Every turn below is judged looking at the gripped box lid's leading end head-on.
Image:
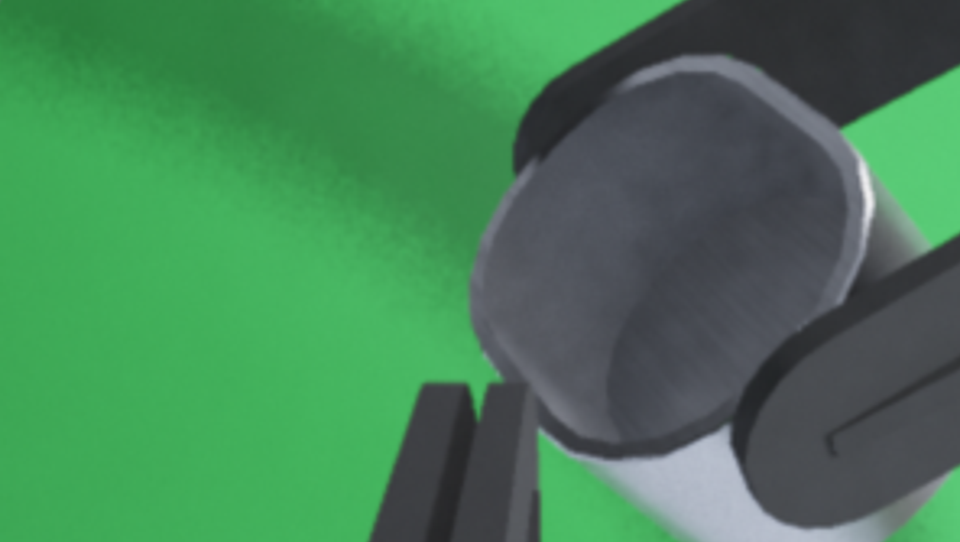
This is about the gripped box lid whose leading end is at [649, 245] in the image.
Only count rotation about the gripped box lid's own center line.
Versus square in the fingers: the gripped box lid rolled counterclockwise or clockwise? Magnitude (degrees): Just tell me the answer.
Counterclockwise, 3°
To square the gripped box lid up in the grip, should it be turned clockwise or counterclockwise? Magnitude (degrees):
Clockwise, 3°
